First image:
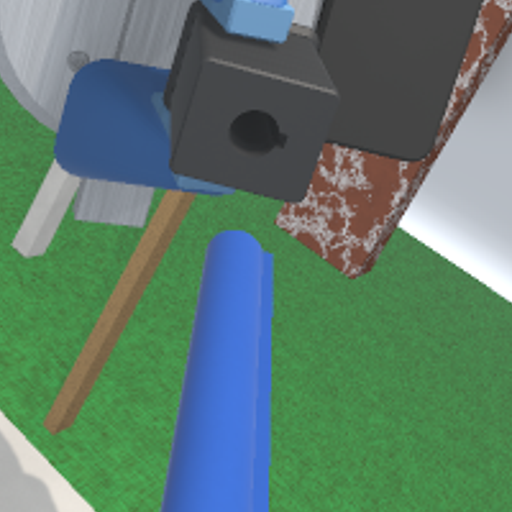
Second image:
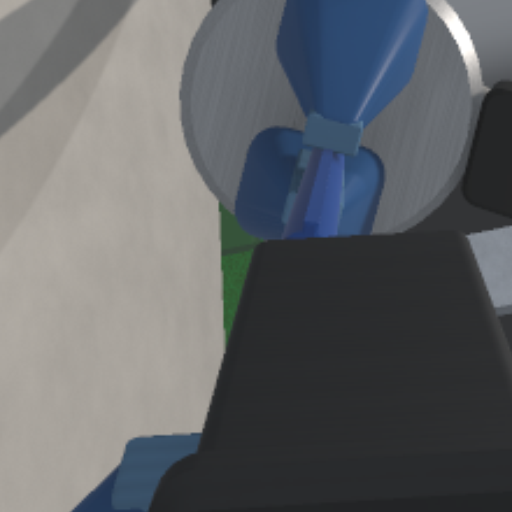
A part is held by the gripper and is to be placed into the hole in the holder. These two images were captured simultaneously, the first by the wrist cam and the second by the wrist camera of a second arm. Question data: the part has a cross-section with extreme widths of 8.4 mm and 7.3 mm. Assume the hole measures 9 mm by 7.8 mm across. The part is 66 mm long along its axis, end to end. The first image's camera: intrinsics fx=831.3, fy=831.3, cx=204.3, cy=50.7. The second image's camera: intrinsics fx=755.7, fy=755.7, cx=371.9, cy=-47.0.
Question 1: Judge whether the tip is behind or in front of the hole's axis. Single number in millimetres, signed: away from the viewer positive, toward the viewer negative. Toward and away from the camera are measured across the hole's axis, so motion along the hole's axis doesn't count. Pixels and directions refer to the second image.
+3
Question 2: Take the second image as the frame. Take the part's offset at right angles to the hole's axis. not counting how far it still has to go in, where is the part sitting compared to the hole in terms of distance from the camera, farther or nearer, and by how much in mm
farther, 3 mm
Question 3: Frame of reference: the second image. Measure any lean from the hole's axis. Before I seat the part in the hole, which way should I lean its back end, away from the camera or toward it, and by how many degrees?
Toward the camera, by 7 degrees.
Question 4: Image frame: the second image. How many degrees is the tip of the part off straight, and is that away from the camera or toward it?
7°, toward the camera
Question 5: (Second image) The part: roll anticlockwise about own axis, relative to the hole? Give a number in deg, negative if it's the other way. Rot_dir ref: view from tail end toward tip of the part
+13
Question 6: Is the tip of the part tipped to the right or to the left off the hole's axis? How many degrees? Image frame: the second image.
1 degree left
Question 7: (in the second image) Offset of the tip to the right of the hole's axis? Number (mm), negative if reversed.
-7
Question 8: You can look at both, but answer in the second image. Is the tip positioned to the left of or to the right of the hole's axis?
left
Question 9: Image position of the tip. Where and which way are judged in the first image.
(234, 254)
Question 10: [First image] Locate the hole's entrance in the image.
(254, 134)
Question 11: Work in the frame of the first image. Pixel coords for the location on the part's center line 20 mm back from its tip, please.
(224, 350)
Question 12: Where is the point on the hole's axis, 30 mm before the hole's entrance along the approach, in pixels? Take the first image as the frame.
(276, 235)
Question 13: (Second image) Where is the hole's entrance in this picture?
(365, 351)
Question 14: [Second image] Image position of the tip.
(304, 262)
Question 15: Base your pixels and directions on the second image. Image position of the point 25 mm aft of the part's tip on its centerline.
(316, 208)
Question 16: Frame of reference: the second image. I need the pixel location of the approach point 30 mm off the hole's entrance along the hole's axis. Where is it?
(360, 219)
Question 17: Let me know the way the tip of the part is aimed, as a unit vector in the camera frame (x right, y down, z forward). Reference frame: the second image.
[0.02, -0.08, -1.00]
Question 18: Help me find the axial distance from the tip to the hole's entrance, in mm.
24
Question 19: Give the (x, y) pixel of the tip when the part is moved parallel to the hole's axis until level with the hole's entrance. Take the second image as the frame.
(289, 383)
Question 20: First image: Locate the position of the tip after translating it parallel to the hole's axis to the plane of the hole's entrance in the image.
(224, 170)
